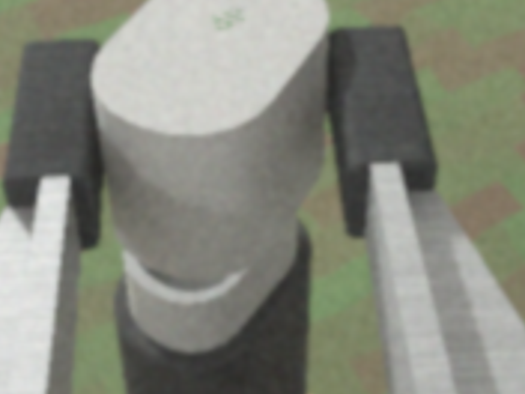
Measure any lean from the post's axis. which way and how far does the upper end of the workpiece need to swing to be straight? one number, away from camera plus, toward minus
-3°
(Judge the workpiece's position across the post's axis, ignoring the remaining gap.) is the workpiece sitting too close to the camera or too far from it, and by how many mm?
too close to the camera, 3 mm
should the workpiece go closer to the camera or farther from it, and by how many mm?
farther from the camera, 3 mm
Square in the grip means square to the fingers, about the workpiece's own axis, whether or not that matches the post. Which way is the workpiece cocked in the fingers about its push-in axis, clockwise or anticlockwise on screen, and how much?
clockwise, 32°
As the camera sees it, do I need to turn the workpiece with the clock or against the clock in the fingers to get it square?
against
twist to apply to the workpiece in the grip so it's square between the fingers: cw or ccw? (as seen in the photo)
ccw
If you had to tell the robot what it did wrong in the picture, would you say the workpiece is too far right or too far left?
I'd say it's too far right.
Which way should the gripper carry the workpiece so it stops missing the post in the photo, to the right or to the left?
It should carry it to the left.
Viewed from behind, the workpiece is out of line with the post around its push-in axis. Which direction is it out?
Counterclockwise
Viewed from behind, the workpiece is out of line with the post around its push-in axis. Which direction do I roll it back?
Clockwise
